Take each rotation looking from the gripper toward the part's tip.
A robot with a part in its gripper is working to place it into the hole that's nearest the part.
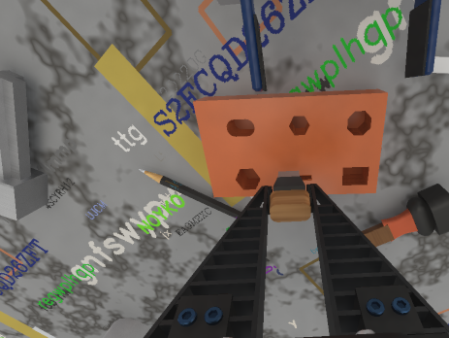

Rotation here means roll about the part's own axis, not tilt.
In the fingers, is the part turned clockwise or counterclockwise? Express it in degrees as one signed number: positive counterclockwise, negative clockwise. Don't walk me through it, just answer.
0
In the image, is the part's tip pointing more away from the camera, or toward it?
Away
